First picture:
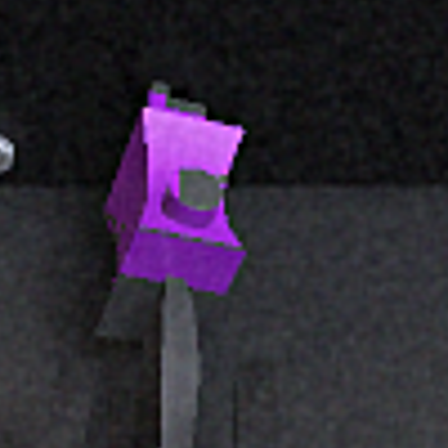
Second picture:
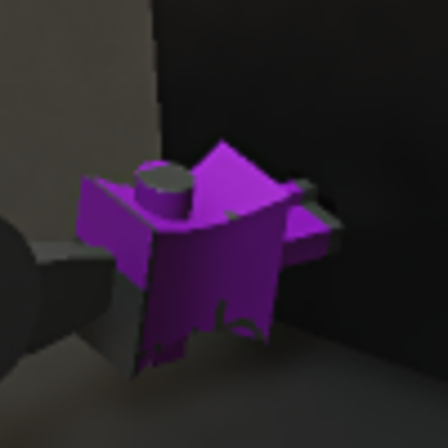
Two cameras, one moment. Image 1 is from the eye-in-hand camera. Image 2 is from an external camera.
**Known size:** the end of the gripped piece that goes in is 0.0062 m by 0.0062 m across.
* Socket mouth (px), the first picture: [156, 99]
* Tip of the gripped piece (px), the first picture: [172, 108]
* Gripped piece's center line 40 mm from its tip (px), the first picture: [163, 428]
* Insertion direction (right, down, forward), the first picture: [0.00, -0.82, 0.57]
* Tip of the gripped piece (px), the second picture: [321, 222]
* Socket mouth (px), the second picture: [313, 209]
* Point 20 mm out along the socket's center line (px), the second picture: [142, 252]
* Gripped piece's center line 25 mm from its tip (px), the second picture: [105, 278]
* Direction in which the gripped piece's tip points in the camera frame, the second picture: [0.65, -0.30, 0.70]
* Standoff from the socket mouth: 0 mm
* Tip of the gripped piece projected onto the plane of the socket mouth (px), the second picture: [325, 221]
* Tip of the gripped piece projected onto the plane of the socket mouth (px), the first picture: [172, 105]
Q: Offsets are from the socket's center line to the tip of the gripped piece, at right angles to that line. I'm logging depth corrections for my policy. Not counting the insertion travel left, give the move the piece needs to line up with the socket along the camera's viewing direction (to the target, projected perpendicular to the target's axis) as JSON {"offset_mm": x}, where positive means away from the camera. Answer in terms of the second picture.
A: {"offset_mm": 1}
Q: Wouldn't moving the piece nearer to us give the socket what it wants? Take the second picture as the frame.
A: No
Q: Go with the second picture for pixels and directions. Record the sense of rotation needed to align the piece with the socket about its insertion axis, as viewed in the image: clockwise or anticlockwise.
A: anticlockwise
